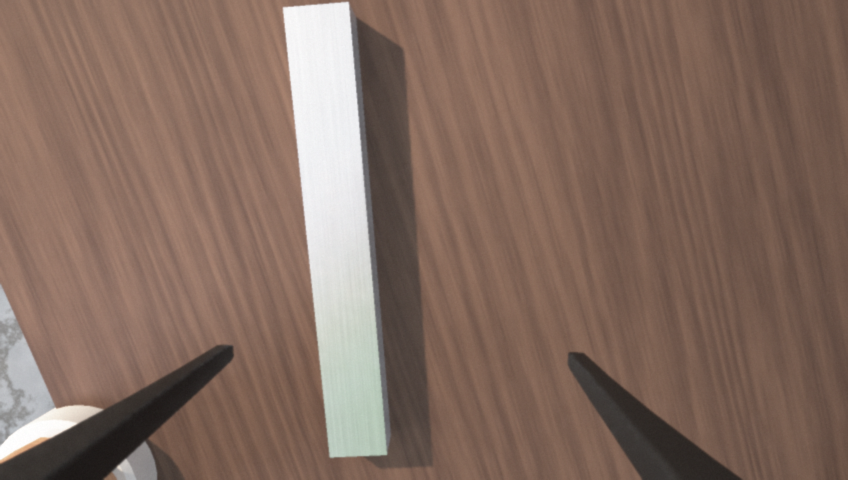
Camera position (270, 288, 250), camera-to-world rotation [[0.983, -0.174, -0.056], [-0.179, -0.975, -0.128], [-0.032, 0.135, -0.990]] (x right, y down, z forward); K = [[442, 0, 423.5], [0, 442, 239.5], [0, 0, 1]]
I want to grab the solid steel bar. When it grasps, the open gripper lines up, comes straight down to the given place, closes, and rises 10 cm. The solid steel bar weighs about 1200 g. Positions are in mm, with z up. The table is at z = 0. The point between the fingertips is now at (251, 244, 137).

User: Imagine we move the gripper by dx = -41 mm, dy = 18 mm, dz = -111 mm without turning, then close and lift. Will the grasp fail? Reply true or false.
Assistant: true
